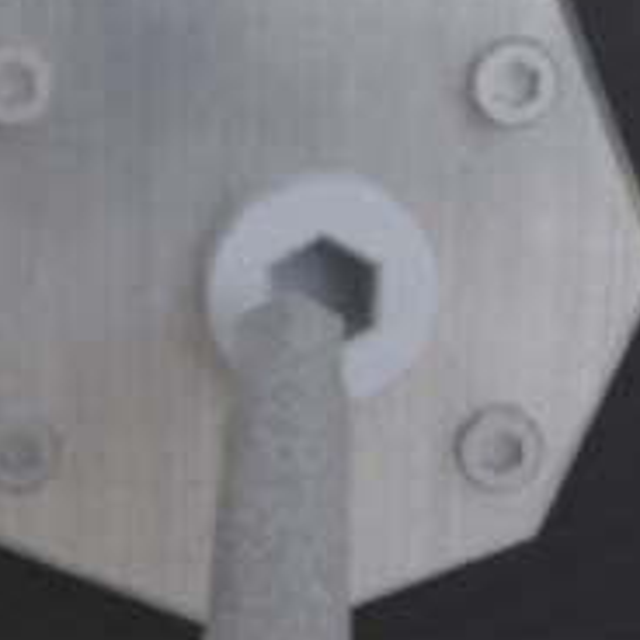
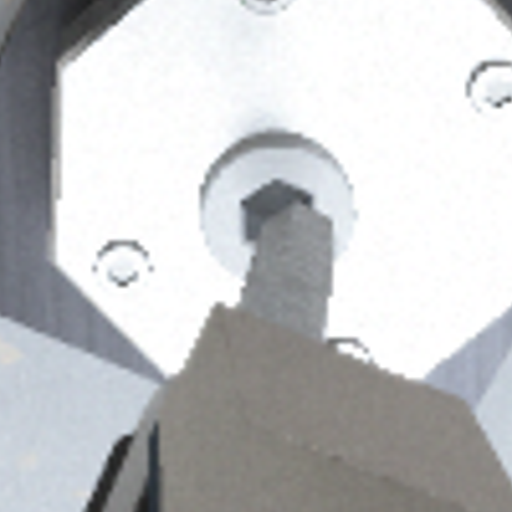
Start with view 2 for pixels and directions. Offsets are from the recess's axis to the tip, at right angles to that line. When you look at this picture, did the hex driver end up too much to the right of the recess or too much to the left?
right

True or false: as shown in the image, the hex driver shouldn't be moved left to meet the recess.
False

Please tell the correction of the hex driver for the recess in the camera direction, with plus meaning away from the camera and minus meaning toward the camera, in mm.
+2 mm

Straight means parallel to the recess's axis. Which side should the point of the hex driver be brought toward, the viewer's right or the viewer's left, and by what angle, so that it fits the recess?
The viewer's left, 6°

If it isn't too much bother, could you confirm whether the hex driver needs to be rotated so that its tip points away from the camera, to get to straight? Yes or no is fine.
No

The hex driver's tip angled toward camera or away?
away

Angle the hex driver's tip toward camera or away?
toward
